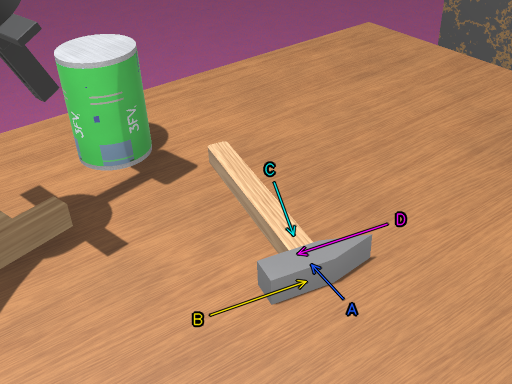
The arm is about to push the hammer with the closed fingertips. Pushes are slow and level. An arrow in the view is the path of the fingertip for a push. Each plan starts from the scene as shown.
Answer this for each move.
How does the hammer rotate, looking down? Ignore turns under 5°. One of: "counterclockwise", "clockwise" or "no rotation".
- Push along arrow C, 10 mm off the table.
counterclockwise
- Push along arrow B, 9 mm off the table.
counterclockwise
